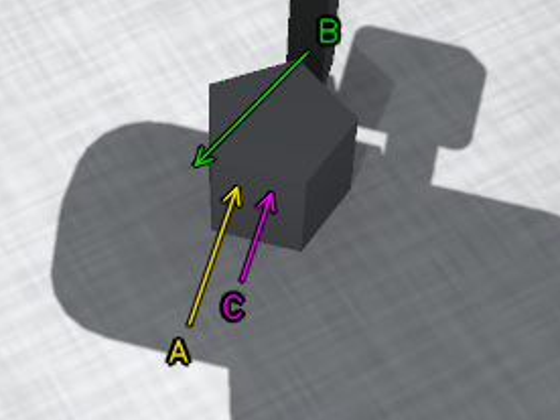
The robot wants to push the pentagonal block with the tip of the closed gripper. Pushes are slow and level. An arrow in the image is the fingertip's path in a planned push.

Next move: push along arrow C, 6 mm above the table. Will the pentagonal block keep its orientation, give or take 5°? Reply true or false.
true
